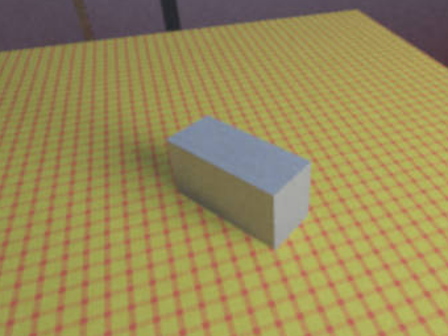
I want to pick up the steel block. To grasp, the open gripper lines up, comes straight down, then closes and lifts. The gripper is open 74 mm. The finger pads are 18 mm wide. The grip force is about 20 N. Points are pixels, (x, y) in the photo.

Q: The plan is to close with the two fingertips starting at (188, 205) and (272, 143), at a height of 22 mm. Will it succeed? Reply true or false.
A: true
